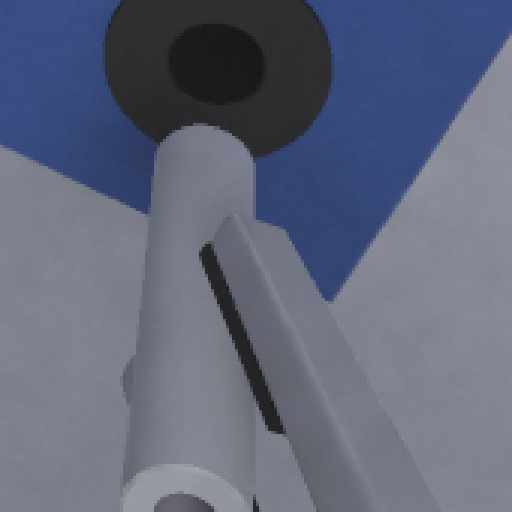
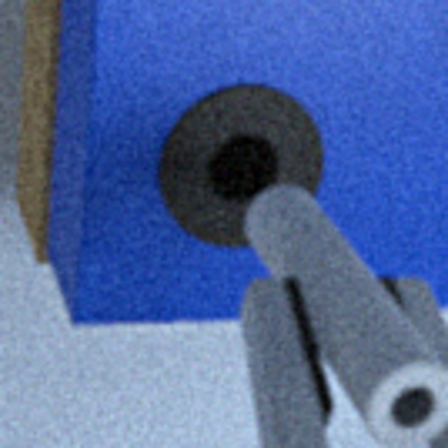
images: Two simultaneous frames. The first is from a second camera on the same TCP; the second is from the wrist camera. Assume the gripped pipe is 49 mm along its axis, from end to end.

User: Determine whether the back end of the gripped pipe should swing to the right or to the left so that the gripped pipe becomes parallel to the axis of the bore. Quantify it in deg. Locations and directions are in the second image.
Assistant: 1.7 deg right

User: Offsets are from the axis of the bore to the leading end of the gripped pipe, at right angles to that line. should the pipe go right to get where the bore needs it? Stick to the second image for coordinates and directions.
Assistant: yes

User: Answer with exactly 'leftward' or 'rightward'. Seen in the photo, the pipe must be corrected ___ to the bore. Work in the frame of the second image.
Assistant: rightward

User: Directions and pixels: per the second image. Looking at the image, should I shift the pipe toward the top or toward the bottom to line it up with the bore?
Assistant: Shift it toward the bottom of the image.

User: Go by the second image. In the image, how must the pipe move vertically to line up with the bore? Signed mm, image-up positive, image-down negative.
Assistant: -0.7 mm
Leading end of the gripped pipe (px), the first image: (204, 166)
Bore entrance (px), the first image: (215, 65)
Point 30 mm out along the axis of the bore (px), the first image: (213, 212)
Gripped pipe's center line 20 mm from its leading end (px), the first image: (197, 287)
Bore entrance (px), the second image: (243, 169)
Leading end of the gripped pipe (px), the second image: (282, 220)
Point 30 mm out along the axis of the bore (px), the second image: (310, 253)
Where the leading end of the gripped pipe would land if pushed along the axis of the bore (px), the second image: (238, 164)
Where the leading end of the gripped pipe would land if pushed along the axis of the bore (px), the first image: (206, 69)
